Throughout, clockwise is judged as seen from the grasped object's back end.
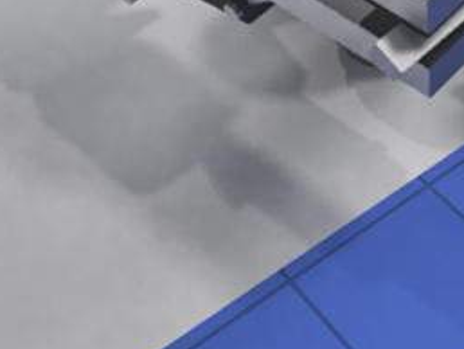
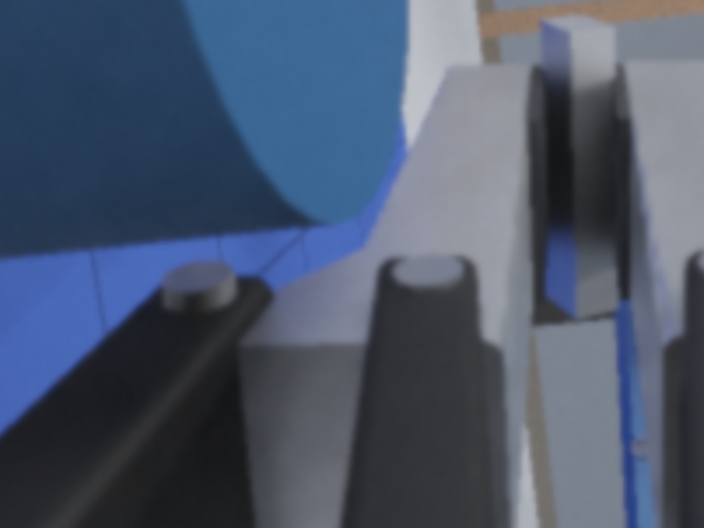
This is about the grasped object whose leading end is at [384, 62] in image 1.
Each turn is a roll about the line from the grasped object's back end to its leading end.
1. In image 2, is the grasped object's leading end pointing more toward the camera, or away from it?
Away

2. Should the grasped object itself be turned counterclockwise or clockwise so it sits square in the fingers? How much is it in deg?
28° clockwise
